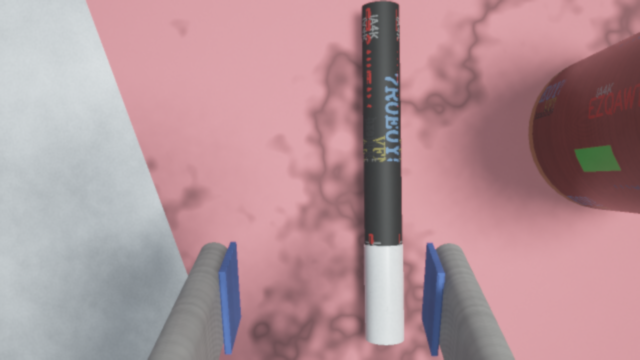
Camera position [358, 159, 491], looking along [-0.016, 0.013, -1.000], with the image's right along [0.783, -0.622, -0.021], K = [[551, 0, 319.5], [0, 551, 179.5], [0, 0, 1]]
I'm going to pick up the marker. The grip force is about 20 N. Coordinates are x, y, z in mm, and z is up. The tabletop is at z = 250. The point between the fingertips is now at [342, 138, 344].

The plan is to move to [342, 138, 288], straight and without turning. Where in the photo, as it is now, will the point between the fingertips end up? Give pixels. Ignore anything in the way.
[331, 252]

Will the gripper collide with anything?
No.

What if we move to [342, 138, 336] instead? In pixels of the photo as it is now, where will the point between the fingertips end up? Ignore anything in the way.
[331, 275]

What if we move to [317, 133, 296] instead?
[283, 309]

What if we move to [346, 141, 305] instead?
[336, 243]

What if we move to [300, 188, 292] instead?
[155, 216]
